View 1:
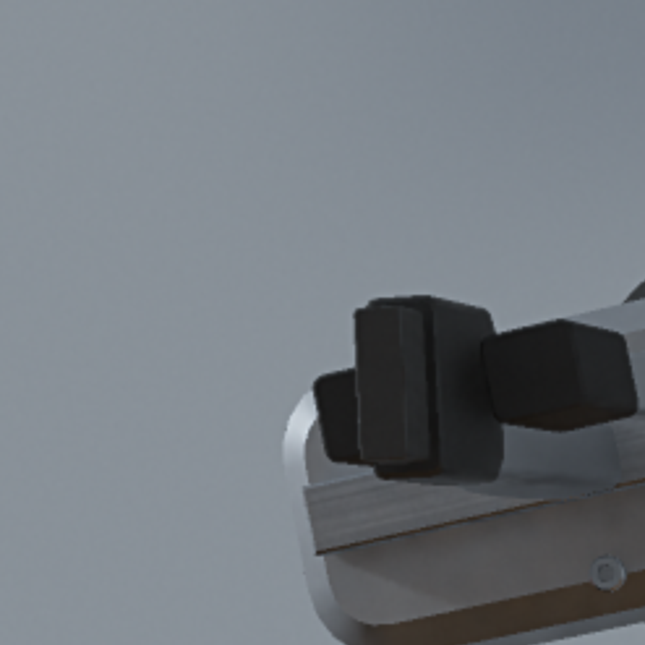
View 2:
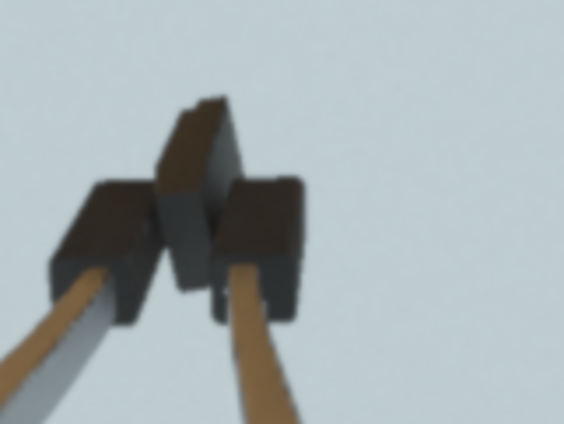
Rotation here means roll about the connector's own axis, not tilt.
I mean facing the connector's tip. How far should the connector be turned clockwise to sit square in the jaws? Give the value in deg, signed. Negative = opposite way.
-8.9
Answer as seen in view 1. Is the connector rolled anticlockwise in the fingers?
No
